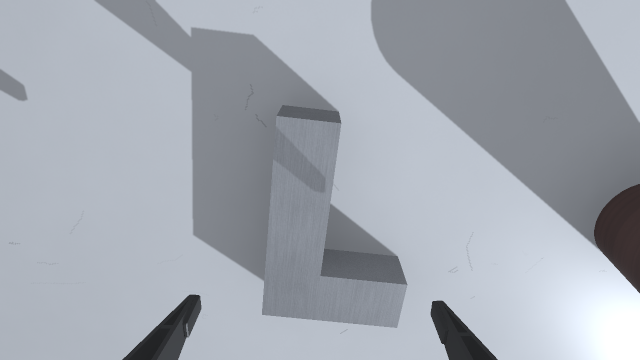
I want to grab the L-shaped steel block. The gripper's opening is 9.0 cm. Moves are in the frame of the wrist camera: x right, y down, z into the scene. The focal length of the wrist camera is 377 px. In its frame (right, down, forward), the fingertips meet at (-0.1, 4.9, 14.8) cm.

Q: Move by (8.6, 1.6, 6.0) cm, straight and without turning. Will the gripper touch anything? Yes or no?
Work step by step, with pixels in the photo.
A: Path of the gripper's tip: (316, 304) to (473, 298)
Height above the table: 5.5 cm to 0.4 cm
After 6.4 cm, a finger hits the L-shaped steel block at (327, 303).
Answer: Yes

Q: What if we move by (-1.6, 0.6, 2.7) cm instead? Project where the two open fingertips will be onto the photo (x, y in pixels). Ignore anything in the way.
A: (184, 296) and (378, 301)

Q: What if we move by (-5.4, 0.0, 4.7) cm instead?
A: (124, 272) and (299, 276)
